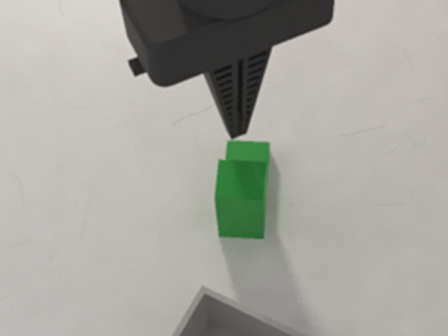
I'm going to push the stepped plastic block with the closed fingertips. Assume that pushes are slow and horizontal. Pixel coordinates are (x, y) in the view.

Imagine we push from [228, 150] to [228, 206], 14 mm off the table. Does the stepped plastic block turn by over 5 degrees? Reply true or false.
true
